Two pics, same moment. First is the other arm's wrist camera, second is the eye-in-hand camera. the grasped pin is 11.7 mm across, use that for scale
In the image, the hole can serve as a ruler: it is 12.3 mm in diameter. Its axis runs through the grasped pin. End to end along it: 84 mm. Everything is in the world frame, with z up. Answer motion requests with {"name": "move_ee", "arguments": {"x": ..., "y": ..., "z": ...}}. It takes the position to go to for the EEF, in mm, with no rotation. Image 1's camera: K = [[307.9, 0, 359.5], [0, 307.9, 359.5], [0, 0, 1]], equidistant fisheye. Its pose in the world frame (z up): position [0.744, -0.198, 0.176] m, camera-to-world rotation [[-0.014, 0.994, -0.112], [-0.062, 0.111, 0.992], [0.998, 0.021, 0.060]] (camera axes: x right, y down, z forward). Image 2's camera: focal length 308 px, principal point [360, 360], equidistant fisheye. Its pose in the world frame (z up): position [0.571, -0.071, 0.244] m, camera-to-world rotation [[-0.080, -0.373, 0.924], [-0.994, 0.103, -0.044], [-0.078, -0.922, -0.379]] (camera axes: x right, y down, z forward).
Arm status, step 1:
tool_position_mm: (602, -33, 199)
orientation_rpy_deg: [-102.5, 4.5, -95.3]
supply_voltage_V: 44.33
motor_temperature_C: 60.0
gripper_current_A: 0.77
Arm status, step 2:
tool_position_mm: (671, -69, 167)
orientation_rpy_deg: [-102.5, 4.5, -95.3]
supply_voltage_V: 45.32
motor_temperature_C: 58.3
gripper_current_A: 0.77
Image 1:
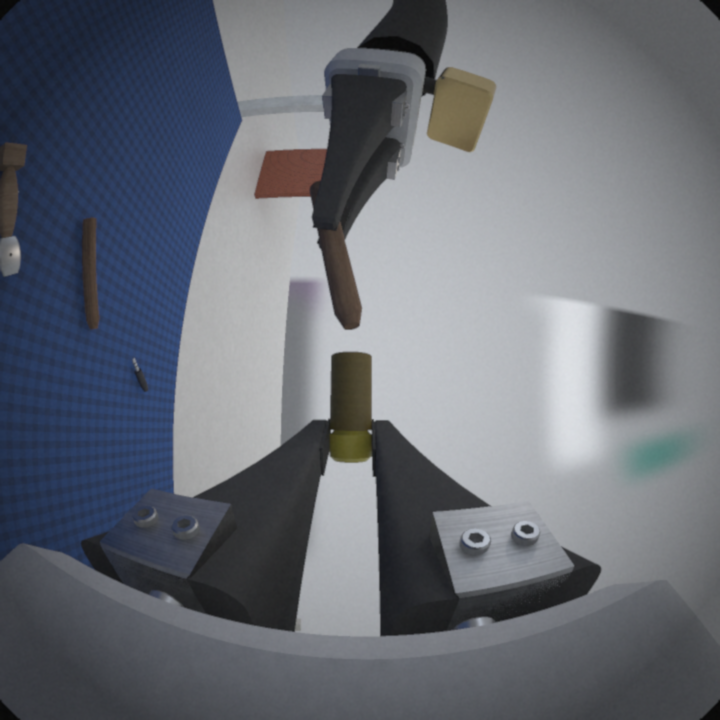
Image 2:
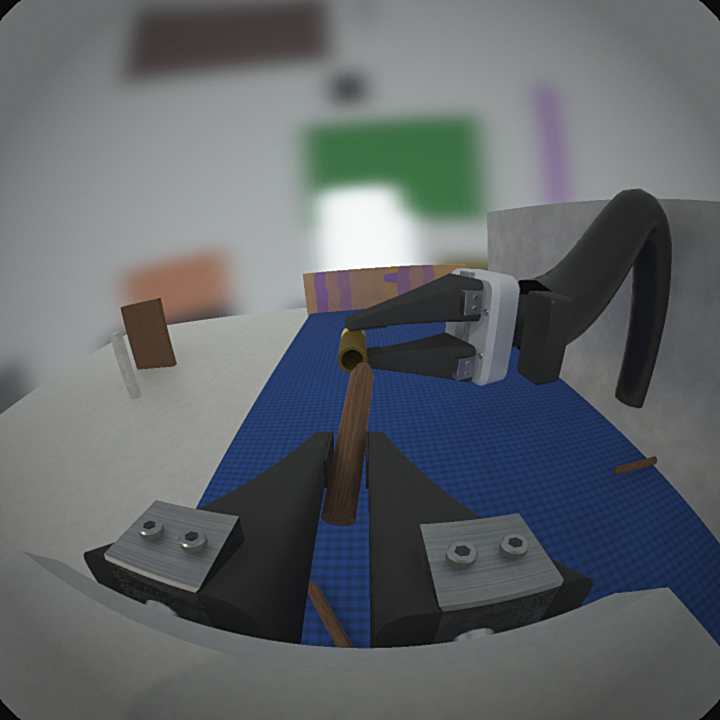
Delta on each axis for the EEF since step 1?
(69, -36, -32)
